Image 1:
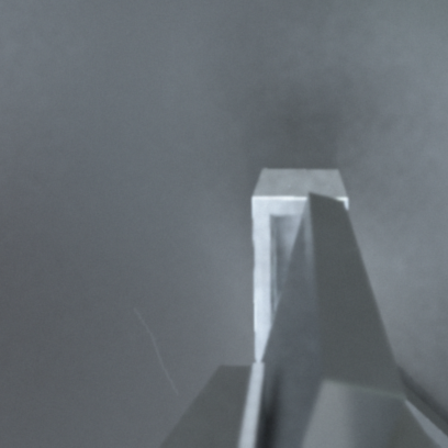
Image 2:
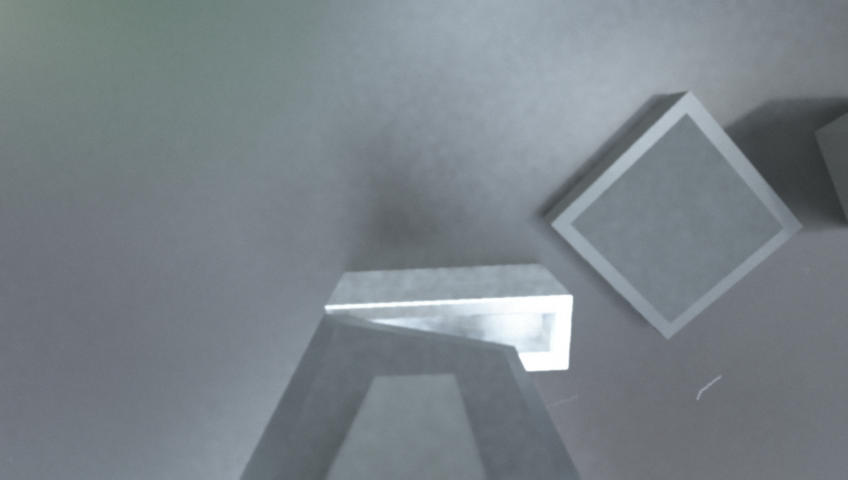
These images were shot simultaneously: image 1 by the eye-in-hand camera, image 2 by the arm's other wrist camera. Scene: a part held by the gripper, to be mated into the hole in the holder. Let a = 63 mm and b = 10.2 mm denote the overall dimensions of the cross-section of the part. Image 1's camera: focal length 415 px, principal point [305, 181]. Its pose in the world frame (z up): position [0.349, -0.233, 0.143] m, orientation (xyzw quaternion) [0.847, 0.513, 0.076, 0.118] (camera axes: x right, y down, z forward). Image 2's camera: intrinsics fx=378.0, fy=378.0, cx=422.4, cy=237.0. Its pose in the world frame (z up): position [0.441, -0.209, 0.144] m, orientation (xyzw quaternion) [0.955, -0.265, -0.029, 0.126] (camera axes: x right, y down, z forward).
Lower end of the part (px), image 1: [297, 292]
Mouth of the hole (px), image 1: [298, 321]
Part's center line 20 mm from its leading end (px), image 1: [297, 336]
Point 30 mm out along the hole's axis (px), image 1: [297, 396]
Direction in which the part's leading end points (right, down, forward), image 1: [-0.02, -0.29, 0.96]
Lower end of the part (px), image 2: [418, 343]
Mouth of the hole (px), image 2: [450, 339]
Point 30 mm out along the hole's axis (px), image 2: [459, 400]
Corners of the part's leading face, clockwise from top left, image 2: [324, 312], [514, 345], [507, 372], [320, 341]
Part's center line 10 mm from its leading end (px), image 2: [419, 360]
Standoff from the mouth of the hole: 1.1 mm
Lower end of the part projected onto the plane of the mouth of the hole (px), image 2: [418, 341]
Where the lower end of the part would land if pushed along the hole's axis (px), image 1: [297, 290]
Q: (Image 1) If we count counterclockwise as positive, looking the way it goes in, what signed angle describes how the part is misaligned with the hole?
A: -14°
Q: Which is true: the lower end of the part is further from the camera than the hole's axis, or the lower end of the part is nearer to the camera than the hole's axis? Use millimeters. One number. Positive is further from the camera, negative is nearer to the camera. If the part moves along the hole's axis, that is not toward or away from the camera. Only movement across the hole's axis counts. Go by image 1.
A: -10.4
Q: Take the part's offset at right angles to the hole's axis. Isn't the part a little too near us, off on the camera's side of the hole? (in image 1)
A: Yes
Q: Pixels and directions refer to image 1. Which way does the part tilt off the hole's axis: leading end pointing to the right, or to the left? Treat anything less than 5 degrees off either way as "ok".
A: ok
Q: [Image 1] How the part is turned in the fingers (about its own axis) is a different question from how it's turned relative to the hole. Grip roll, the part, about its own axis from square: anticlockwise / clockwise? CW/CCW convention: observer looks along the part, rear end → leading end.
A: Clockwise
